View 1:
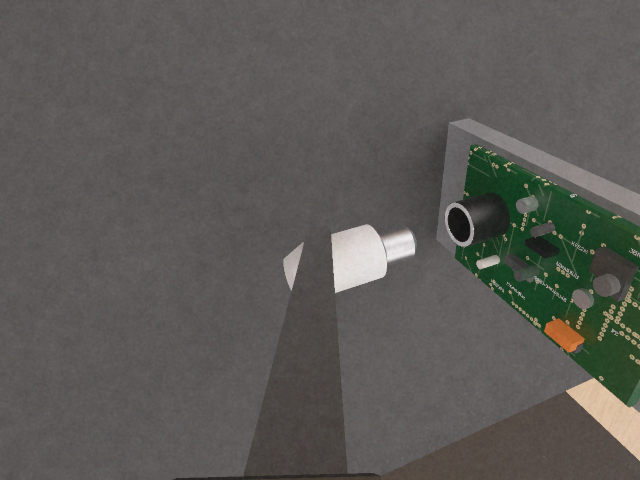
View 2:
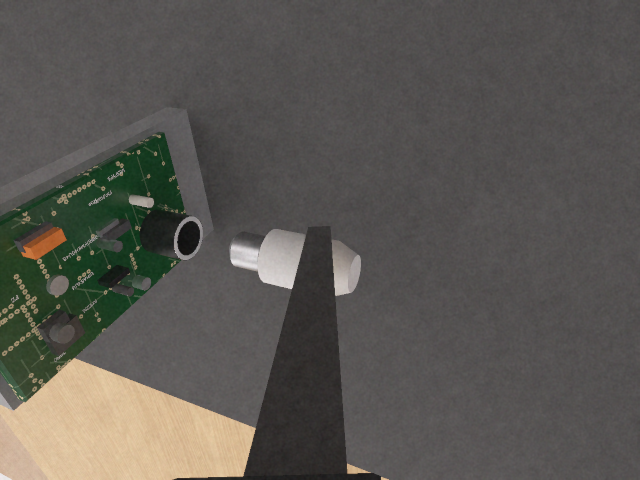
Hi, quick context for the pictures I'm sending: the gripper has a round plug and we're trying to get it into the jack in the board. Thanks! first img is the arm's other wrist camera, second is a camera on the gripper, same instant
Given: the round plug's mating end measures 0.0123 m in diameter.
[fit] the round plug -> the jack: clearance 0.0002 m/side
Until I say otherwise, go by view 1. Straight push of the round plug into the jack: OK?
Yes. It's lined up and straight, so guide it straight in.
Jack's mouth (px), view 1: (458, 224)
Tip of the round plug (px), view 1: (409, 239)
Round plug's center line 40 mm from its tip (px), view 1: (298, 273)
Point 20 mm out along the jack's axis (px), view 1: (409, 239)
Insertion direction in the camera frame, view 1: [0.92, -0.26, 0.29]
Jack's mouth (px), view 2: (189, 238)
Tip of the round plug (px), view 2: (236, 248)
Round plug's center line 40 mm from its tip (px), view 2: (345, 271)
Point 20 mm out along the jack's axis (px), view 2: (236, 248)
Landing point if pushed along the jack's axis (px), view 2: (188, 237)
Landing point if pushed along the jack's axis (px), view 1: (458, 225)
